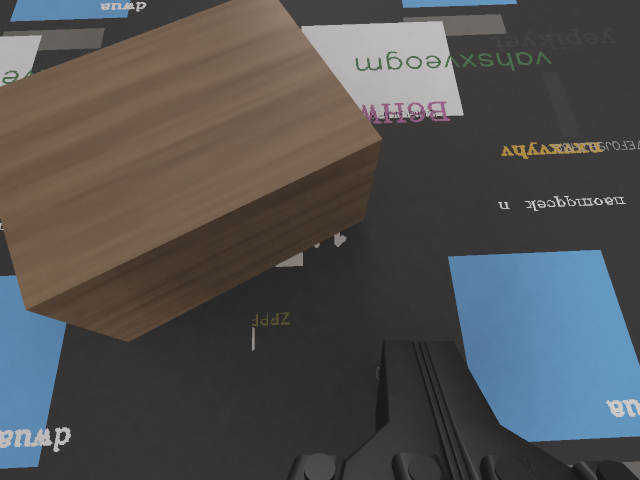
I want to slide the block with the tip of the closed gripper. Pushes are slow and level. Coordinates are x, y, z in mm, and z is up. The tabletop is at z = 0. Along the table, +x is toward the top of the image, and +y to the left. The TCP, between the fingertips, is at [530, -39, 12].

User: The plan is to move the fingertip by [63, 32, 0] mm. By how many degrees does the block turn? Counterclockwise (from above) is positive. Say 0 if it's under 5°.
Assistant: 25

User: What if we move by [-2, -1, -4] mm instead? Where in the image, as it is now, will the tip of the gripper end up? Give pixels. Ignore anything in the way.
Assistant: [413, 390]

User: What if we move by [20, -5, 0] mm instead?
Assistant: [424, 296]
